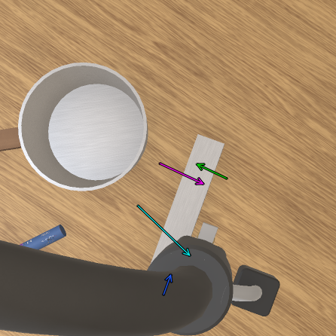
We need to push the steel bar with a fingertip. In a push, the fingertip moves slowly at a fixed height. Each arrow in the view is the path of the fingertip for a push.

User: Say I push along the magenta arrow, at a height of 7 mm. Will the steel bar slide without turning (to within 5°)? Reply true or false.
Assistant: false

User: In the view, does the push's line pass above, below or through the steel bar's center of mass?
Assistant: Above it

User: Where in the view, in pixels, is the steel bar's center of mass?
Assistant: [186, 206]

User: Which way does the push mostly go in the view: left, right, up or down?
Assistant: right

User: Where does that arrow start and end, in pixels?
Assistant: From [159, 163] to [202, 183]
